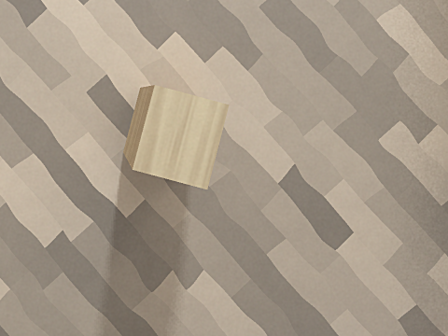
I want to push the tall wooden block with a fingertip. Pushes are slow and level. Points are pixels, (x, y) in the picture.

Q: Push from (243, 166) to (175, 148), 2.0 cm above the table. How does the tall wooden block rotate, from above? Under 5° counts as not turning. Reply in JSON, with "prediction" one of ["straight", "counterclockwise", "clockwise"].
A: {"prediction": "clockwise"}
